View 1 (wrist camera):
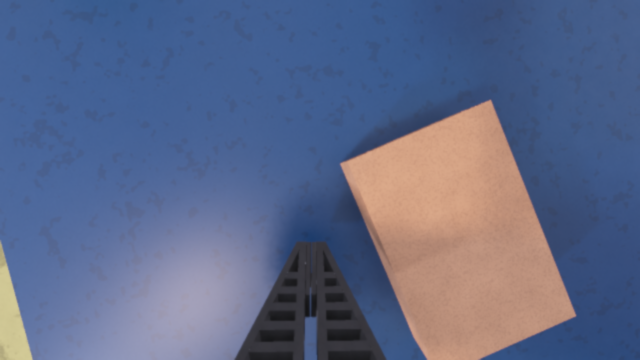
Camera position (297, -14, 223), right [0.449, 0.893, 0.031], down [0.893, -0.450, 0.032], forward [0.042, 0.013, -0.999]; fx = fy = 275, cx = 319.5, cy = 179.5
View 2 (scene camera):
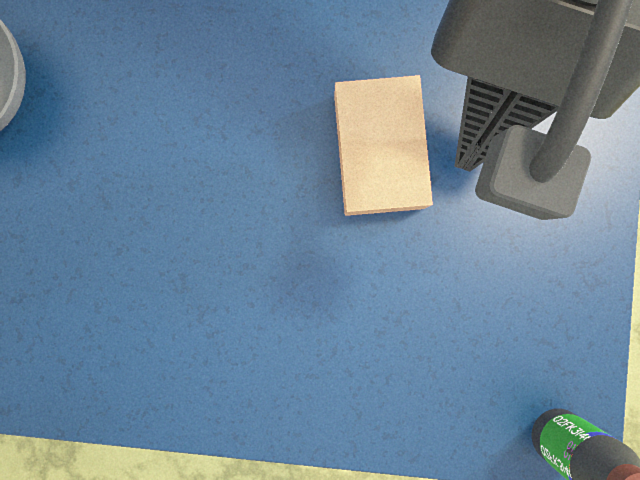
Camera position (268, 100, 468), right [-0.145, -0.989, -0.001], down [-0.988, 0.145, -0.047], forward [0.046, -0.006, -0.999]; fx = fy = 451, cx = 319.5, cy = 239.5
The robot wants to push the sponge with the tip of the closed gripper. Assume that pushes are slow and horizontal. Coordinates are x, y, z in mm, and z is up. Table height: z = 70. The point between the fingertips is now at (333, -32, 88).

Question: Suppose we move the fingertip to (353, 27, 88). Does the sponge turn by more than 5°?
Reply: No.

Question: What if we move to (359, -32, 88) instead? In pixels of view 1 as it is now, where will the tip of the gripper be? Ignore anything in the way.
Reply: (335, 300)

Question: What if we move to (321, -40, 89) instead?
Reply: (287, 240)
